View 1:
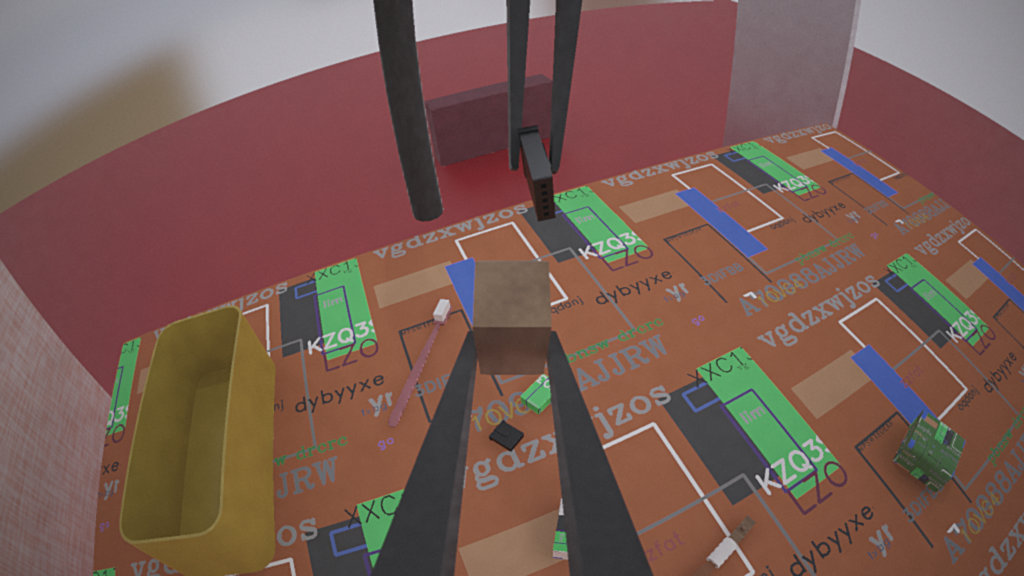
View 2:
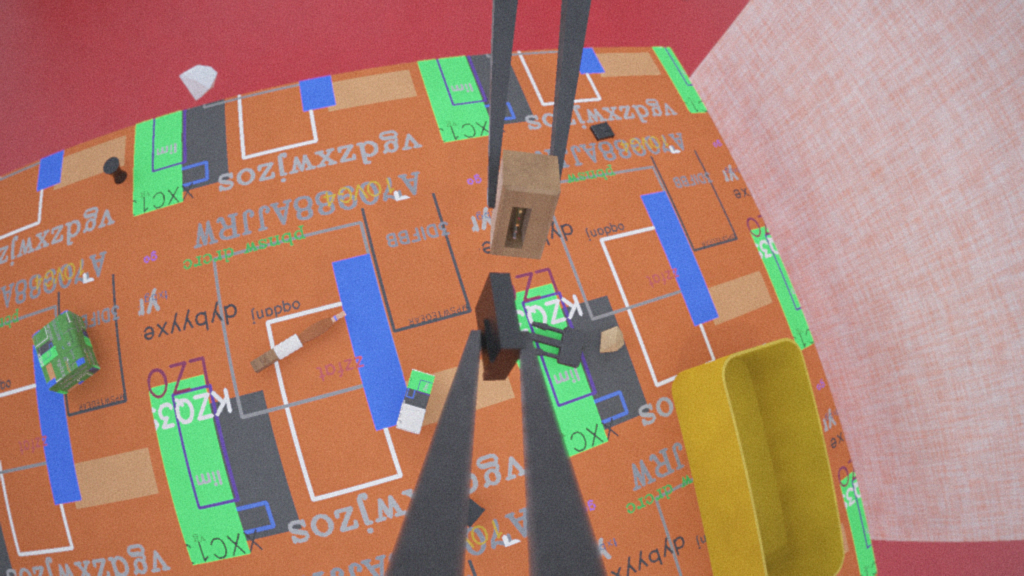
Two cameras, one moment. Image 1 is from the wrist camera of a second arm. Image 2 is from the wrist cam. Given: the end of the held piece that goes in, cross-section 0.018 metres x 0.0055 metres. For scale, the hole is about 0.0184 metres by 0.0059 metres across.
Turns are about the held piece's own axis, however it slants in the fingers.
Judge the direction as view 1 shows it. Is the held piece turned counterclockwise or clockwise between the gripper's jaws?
Counterclockwise

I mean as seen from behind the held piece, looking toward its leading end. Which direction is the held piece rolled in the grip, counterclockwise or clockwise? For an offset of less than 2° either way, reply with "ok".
Clockwise
